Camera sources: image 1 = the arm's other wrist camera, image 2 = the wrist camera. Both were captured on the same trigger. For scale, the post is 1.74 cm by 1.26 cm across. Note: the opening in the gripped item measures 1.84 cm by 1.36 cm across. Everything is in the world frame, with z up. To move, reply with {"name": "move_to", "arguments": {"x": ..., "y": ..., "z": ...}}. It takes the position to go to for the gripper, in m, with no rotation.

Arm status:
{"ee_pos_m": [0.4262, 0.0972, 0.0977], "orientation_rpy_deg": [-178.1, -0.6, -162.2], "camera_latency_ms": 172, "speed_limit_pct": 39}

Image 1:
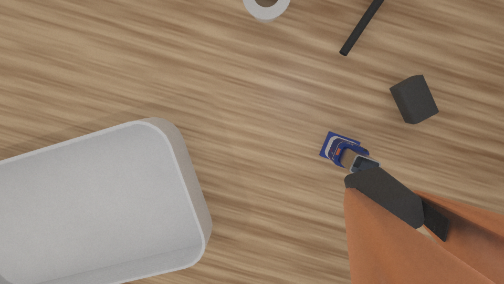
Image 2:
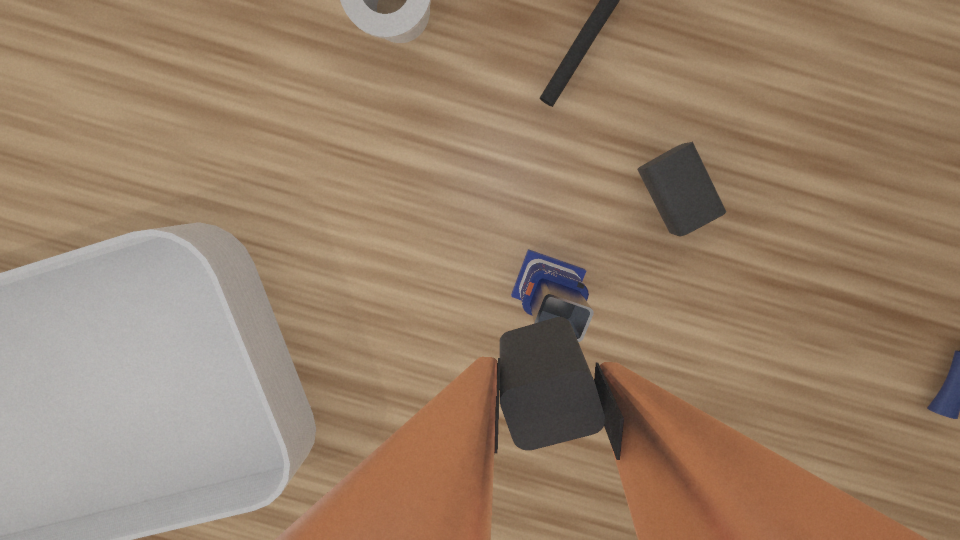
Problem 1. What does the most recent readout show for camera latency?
172 ms

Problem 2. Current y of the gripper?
0.0972 m
